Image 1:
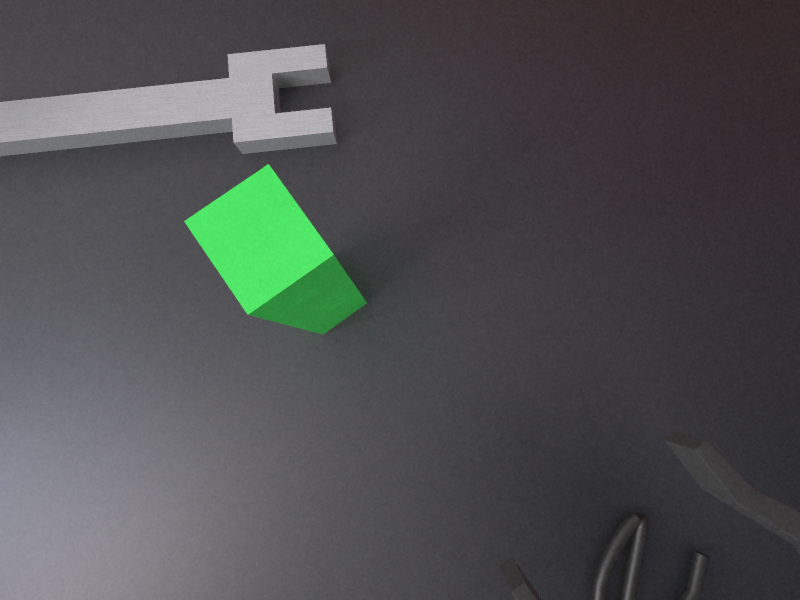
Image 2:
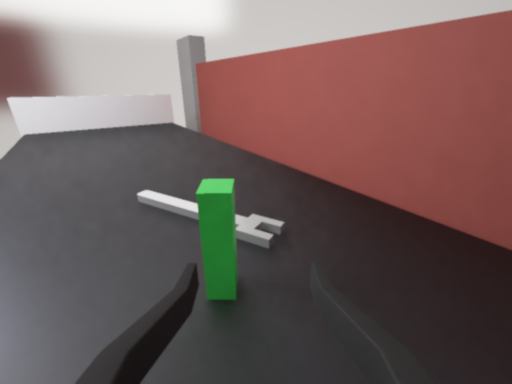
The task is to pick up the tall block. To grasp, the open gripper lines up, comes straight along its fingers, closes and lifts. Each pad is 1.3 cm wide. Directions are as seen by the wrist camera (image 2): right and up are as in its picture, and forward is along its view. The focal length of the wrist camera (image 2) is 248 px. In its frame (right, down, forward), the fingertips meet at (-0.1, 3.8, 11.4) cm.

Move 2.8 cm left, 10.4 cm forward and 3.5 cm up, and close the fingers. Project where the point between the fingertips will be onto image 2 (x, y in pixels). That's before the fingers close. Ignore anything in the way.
(223, 194)

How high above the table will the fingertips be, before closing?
10.6 cm

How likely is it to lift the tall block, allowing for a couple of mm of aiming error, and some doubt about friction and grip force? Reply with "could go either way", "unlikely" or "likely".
likely

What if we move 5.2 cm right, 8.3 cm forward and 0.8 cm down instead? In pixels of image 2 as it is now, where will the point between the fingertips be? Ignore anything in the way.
(319, 250)

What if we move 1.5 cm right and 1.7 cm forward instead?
(283, 263)

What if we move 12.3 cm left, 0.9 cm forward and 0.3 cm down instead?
(6, 275)

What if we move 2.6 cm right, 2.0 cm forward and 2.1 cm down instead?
(302, 301)
